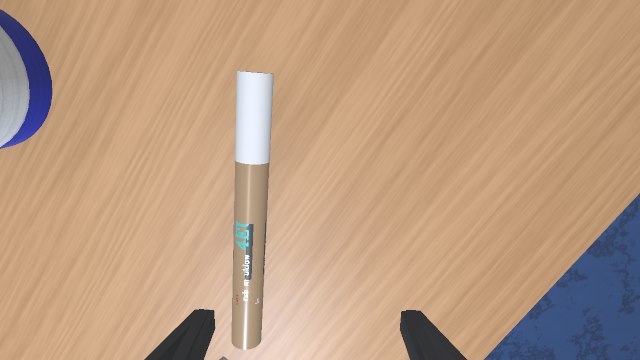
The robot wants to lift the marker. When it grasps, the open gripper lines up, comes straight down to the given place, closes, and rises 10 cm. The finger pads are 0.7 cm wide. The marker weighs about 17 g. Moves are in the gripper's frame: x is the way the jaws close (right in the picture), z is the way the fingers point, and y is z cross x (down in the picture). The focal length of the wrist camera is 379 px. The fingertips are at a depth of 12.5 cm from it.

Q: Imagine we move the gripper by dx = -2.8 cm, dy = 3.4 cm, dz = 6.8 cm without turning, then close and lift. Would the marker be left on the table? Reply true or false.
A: false

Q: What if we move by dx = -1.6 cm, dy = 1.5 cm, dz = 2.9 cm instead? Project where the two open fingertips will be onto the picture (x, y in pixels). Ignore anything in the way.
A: (195, 306) and (343, 307)

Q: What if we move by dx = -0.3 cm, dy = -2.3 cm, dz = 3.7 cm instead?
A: (226, 211) and (376, 213)

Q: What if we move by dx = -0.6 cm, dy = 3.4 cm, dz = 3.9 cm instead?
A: (226, 329) and (361, 329)

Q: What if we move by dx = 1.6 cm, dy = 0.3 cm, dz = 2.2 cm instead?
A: (271, 290) and (427, 291)

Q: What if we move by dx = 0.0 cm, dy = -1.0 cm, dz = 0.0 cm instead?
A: (213, 292) and (402, 293)
